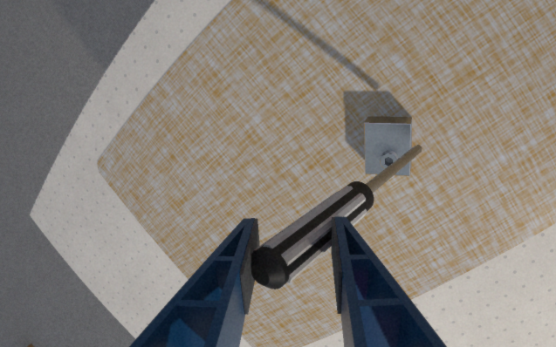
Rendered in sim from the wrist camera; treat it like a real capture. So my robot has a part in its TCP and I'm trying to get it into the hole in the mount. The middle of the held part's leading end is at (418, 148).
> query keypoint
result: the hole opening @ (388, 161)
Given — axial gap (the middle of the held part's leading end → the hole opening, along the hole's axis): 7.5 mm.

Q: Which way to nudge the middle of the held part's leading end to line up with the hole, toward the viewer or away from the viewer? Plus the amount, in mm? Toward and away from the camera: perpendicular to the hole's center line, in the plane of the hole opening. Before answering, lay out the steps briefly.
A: Tip at (418, 148), hole at (388, 161)
Gap along the axis ≈ 7.5 mm
Pushed straight in, it lands at (418, 144)
Its miss has a component of 22.9 px toward the viewer
Scale that way ≈ 1.72 px/mm
Offset = 22.9 / 1.72 = 13.3 mm
Answer: 13.3 mm away

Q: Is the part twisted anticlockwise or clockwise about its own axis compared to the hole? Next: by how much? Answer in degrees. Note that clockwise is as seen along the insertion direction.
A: Can't tell exactly from this view: somewhere between 26° clockwise and 5° anticlockwise. I'd look again from closer, or from another side.

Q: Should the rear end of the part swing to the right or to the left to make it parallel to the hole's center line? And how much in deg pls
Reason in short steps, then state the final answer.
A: Tip at (418, 148)
50 mm back along its center line: (381, 178)
If it were straight, that would be at (415, 183)
The difference has a component of 34.0 px to the left
At about 2.38 px/mm, that's 34.0 / 2.38 = 14.3 mm
Its rear end leans asin(14.3 / 50) = 17° that way, so its tip points to the right
Answer: 17° right

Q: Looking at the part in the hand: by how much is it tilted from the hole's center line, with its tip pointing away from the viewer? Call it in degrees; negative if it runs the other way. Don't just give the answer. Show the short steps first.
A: Tip at (418, 148)
50 mm back along its center line: (381, 178)
If it were straight, that would be at (415, 183)
The difference has a component of 3.6 px away from the viewer
At about 2.22 px/mm, that's 3.6 / 2.22 = 1.6 mm
Its rear end leans asin(1.6 / 50) = 2° that way, so its tip points toward the viewer
Answer: -2

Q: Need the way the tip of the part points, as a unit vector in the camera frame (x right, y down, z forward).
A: [0.55, -0.37, 0.75]

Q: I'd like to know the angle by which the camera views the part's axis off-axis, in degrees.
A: 23
